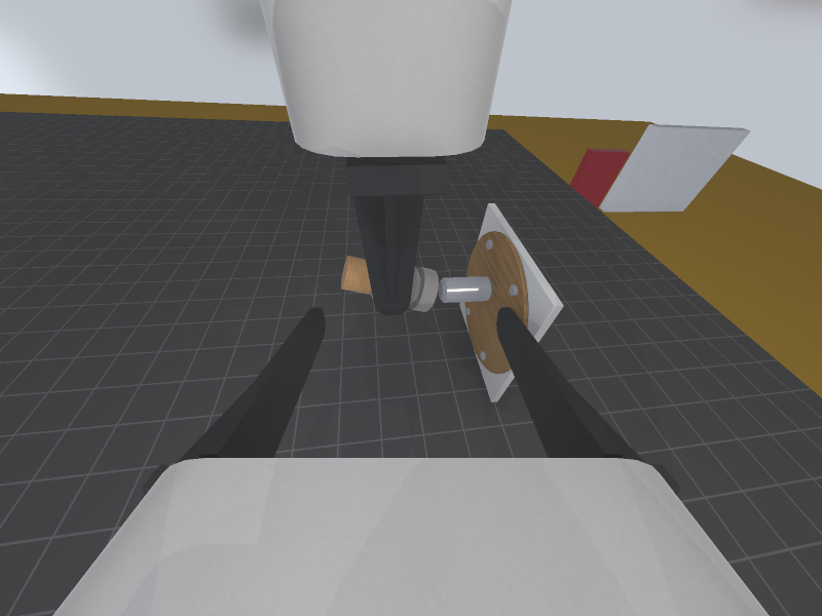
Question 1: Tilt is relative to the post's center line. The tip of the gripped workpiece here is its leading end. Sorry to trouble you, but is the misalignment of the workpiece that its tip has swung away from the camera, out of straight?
Yes

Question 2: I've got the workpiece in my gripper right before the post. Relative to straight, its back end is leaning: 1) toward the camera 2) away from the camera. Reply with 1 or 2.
1

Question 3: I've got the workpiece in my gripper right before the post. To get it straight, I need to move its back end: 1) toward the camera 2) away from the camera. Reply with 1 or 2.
2

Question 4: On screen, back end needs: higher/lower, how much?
Lower, 13.5°

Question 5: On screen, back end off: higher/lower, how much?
Higher, 13.5°

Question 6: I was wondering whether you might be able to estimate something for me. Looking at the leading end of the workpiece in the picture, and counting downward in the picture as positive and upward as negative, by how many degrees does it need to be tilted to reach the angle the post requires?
-13.5°
